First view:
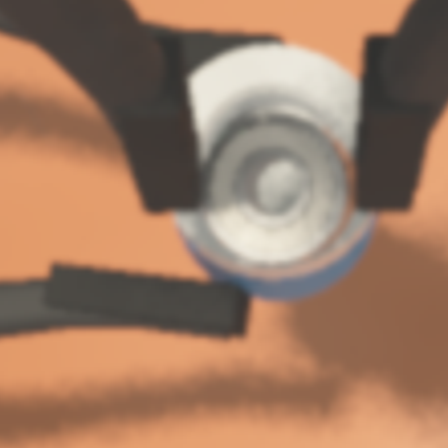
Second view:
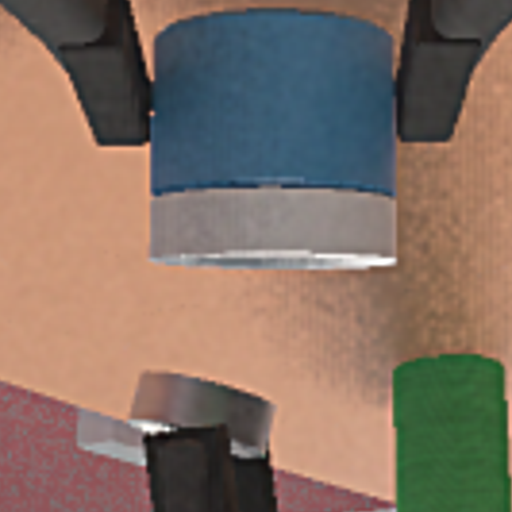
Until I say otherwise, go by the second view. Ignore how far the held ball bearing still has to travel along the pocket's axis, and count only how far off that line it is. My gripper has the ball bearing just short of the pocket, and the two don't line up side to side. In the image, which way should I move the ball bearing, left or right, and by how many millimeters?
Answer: Right, 8.7 mm

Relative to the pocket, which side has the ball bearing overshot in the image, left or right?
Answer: Left

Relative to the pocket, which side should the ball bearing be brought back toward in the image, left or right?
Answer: Right

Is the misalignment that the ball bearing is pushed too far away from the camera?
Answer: Yes

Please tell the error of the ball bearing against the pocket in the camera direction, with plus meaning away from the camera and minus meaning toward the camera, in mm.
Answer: +3.8 mm

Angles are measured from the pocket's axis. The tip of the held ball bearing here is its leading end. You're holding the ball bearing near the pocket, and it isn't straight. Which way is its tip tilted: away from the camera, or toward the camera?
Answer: away

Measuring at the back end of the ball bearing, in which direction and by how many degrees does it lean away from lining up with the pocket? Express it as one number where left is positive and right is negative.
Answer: +14°
